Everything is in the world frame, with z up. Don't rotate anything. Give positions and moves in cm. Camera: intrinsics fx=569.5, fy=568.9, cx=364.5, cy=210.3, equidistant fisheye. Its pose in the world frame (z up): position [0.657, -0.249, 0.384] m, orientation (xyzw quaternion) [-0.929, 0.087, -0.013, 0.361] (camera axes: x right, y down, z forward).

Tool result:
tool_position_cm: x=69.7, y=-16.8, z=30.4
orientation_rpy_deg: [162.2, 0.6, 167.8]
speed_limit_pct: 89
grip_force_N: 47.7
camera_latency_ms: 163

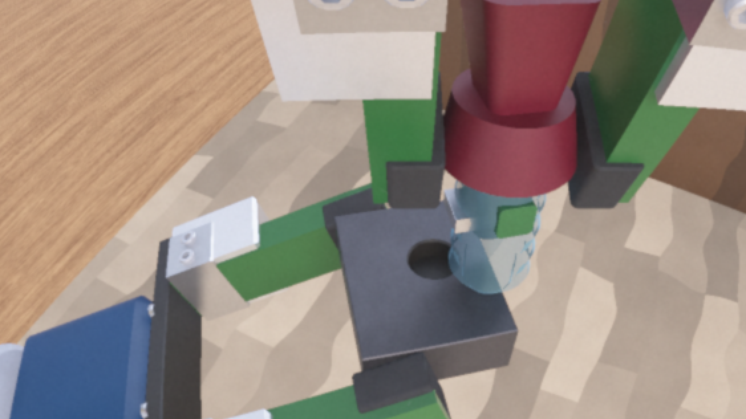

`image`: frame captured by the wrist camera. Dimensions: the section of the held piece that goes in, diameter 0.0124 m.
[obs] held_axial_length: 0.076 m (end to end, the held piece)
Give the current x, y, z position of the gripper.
x=69.7, y=-16.8, z=30.4
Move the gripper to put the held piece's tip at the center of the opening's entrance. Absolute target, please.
x=68.6, y=-15.9, z=30.3
